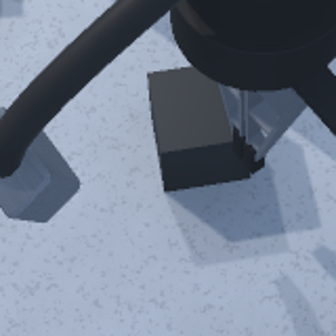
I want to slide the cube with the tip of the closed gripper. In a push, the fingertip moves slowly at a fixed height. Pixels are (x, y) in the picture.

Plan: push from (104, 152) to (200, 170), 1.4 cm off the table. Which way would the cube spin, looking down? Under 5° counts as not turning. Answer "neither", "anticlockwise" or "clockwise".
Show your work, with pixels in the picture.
In the picture, it goes mostly right.
The center of mass is at (199, 126). Projected to the push's height, it's at (199, 134).
The push's line passes below the center of mass.
Pushing right, below the center of mass, turns it counterclockwise.
Answer: anticlockwise
